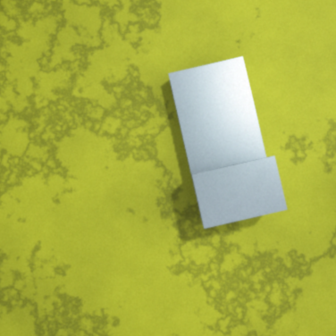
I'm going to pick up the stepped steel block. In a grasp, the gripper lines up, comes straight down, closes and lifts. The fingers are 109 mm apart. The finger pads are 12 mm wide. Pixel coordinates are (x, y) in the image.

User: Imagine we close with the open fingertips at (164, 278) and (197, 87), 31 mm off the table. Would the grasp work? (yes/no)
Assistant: no
